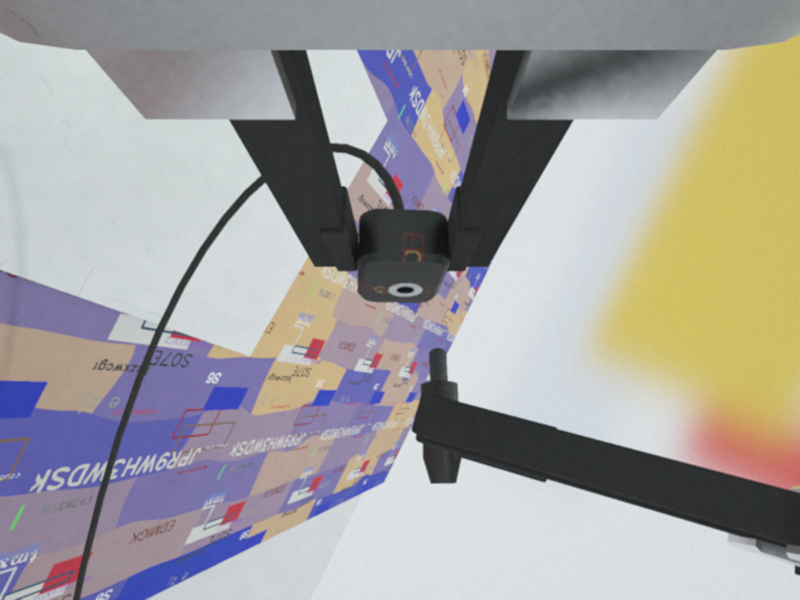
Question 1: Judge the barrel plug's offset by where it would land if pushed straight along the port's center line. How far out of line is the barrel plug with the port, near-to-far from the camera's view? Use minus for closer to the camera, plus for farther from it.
+2.5 mm
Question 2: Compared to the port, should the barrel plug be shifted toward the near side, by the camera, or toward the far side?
Toward the near side, 2.5 mm.
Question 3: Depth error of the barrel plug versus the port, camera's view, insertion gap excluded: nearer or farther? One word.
farther
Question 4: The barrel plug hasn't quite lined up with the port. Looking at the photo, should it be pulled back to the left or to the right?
It should be pulled back to the left.
